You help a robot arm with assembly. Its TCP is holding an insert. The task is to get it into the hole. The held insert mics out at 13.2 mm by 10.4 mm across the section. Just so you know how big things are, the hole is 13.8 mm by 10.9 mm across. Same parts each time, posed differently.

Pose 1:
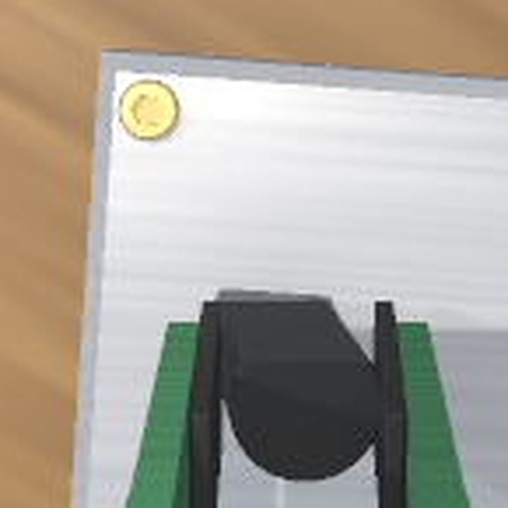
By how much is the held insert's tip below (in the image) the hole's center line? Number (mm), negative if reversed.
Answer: 0.2
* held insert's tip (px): [273, 337]

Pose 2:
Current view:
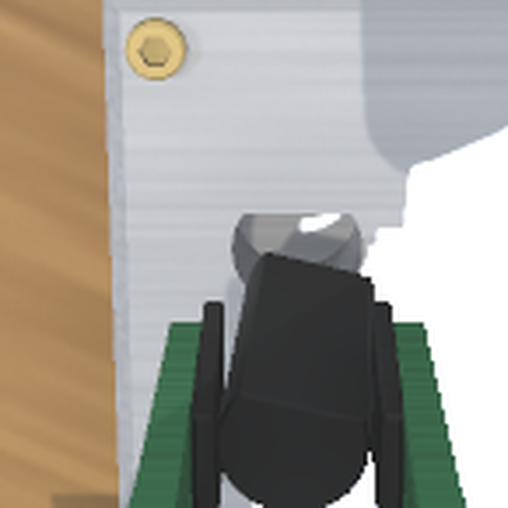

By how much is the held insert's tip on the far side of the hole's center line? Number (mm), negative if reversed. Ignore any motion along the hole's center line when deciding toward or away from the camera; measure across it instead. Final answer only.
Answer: 2.0
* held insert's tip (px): [310, 296]
